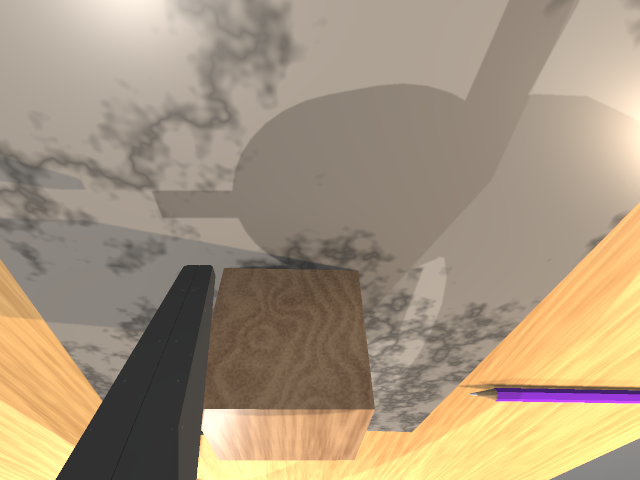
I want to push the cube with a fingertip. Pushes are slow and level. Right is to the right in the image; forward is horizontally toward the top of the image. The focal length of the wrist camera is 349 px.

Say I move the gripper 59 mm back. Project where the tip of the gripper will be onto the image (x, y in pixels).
(232, 354)

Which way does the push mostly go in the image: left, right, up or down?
down

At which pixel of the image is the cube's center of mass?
(289, 364)

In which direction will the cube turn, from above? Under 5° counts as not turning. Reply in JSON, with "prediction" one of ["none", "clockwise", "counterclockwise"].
{"prediction": "counterclockwise"}

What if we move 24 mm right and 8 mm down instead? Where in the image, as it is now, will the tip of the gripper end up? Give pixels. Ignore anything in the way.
(276, 250)

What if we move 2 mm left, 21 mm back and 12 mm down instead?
(214, 280)

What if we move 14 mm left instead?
(157, 268)

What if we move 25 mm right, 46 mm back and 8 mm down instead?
(286, 322)

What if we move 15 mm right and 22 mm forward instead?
(233, 217)

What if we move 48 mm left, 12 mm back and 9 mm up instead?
(58, 313)

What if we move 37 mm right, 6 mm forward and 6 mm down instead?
(312, 242)
